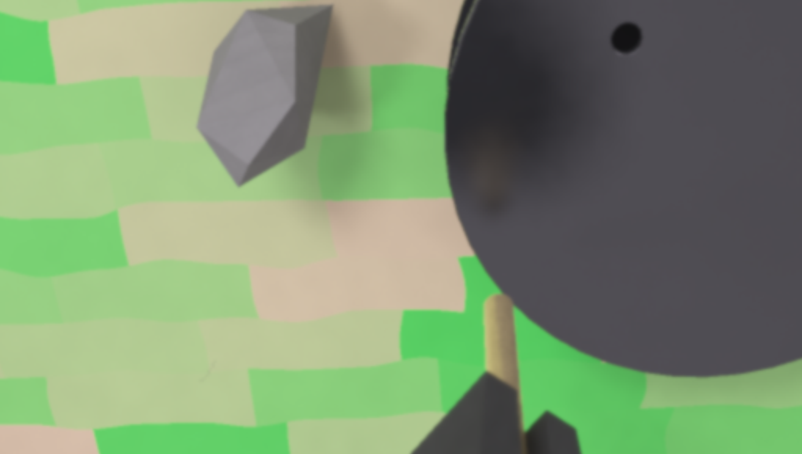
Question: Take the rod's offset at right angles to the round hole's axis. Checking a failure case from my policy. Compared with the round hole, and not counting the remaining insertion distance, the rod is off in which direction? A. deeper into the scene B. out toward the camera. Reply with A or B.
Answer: A
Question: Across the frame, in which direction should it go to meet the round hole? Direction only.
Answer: right
